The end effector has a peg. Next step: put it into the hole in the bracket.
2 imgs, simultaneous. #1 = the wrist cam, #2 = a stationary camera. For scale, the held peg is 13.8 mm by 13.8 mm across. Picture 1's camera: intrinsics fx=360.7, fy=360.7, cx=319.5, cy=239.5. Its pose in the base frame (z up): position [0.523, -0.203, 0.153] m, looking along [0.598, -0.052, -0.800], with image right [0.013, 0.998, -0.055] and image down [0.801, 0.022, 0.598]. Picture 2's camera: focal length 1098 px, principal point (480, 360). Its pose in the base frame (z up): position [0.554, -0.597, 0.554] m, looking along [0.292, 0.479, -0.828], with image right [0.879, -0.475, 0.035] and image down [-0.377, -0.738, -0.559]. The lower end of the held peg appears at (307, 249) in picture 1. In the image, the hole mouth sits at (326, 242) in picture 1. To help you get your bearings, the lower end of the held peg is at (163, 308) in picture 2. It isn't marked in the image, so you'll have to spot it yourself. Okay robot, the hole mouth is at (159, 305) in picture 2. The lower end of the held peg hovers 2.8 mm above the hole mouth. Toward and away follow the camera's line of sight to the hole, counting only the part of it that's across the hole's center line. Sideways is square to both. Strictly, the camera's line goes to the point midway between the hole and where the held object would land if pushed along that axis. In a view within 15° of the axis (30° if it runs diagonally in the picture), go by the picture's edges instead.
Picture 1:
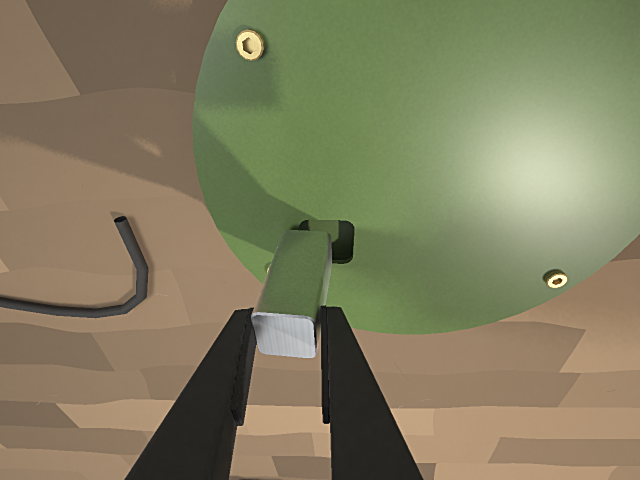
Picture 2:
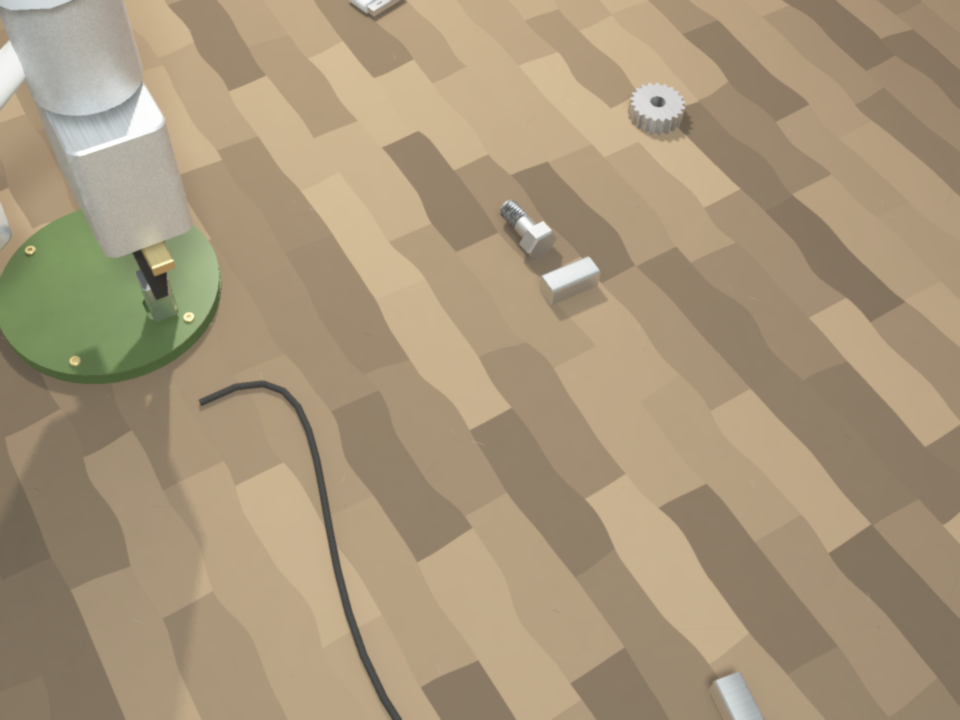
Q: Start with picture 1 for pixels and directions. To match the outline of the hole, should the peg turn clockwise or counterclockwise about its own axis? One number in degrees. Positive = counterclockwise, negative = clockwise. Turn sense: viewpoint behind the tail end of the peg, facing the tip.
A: -1

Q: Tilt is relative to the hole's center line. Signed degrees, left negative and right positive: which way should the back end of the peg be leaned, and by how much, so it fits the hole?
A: +5°

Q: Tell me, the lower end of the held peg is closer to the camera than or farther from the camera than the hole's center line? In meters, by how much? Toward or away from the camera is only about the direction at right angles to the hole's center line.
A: 0.0011 m farther

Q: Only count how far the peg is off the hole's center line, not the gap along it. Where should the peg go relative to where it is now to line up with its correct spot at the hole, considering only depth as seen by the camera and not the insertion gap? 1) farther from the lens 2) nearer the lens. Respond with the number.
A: 2
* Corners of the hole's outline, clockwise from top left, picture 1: (298, 219), (355, 220), (352, 264), (300, 262)
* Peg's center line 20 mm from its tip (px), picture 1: (294, 300)
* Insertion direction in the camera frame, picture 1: [0.05, -0.60, 0.80]
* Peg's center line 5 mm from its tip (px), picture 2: (161, 303)
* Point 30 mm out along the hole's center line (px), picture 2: (147, 270)
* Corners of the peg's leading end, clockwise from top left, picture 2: (147, 304), (170, 295), (179, 313), (156, 322)
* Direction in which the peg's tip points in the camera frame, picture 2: [-0.06, 0.49, 0.87]
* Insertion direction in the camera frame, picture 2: [-0.03, 0.56, 0.83]
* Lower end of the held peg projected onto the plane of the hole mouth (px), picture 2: (164, 311)
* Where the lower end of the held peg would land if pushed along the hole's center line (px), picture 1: (308, 243)
